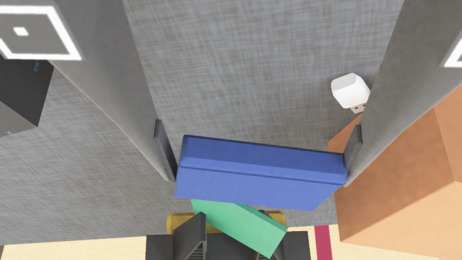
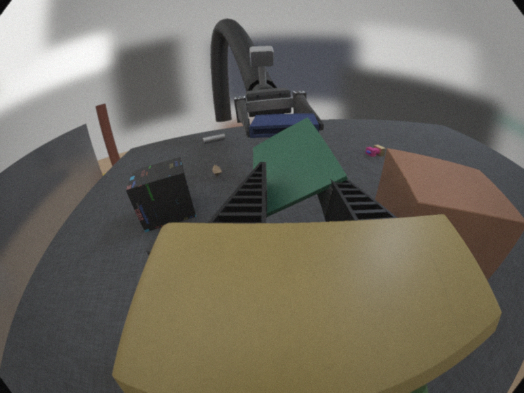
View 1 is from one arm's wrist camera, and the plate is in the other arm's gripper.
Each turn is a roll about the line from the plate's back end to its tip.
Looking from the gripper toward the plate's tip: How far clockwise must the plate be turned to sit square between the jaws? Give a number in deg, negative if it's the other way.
32

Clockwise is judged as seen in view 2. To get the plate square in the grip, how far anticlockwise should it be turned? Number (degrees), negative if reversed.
-32
